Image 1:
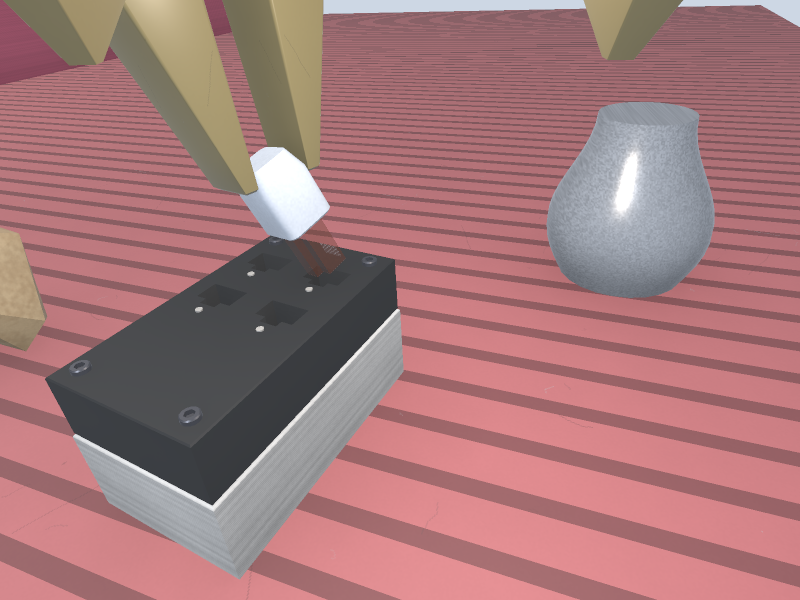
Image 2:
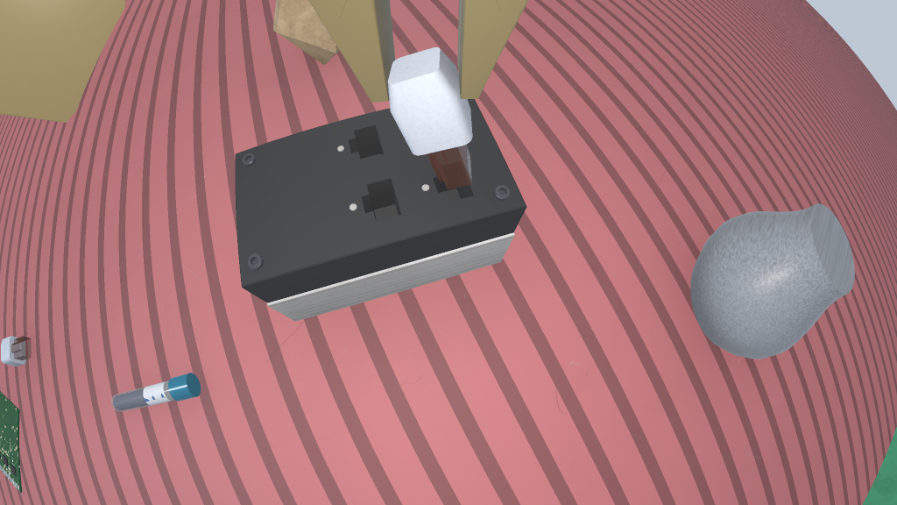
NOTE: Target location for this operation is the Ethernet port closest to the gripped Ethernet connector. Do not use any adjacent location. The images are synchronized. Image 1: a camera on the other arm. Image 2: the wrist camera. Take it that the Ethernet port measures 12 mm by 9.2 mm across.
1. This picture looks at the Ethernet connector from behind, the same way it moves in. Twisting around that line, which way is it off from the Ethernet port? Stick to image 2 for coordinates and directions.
Clockwise.

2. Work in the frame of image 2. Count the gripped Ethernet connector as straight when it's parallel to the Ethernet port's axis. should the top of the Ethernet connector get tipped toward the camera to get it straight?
yes

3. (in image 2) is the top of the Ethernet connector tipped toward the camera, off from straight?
no

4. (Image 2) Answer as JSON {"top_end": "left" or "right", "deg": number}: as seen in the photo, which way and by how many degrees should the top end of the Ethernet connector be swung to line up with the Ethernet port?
{"top_end": "right", "deg": 20.9}

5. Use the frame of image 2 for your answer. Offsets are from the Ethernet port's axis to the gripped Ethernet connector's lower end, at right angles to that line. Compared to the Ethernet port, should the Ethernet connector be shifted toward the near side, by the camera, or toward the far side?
Toward the near side, 1.0 mm.

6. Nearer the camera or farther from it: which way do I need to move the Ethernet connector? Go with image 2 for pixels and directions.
Nearer the camera.

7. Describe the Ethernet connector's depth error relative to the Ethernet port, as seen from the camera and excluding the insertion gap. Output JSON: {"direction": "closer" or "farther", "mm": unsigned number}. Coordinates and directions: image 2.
{"direction": "farther", "mm": 1.0}

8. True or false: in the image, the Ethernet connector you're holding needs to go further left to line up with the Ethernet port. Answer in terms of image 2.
True

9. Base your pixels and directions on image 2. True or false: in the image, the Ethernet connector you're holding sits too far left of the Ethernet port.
False

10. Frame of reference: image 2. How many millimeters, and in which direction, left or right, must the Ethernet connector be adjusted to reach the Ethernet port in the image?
0.9 mm, left
